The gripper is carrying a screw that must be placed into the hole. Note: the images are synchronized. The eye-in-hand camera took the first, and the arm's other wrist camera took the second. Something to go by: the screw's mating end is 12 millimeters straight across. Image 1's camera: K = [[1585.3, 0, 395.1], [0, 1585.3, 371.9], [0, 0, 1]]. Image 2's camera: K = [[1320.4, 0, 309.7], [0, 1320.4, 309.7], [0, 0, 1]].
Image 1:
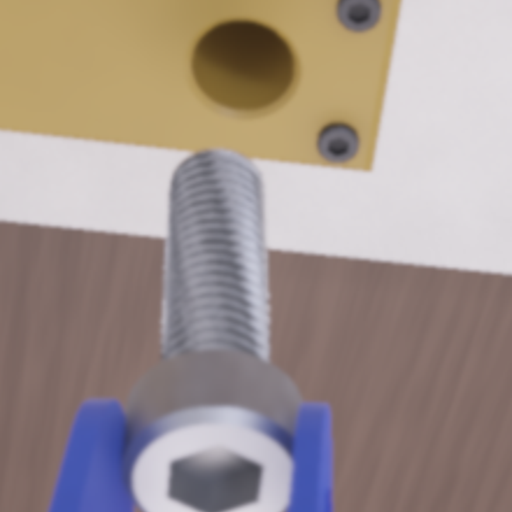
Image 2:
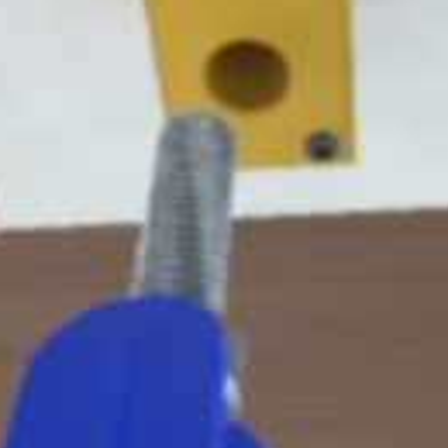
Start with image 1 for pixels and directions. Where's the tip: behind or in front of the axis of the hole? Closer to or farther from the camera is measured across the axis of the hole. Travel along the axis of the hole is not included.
Behind
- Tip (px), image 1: (216, 185)
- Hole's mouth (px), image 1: (242, 69)
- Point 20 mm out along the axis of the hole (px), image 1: (236, 154)
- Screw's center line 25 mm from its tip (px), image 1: (216, 317)
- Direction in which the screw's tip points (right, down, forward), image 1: [-0.08, -0.68, 0.73]
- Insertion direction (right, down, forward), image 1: [-0.03, -0.65, 0.76]
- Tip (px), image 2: (198, 140)
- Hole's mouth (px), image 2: (247, 79)
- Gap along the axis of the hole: 18.0 mm
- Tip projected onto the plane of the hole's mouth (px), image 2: (206, 71)
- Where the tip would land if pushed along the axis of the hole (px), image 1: (224, 108)
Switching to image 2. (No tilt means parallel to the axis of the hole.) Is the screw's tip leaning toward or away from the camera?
It's leaning toward the camera.
